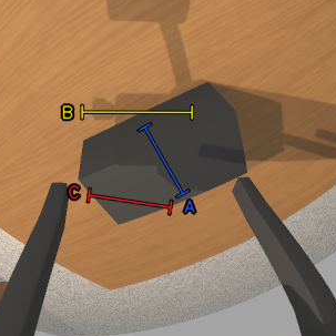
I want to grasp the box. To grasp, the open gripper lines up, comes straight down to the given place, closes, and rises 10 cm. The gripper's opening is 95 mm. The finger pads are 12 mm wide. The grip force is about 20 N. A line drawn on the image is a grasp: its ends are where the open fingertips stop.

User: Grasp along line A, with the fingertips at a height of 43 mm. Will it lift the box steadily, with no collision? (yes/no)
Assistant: yes
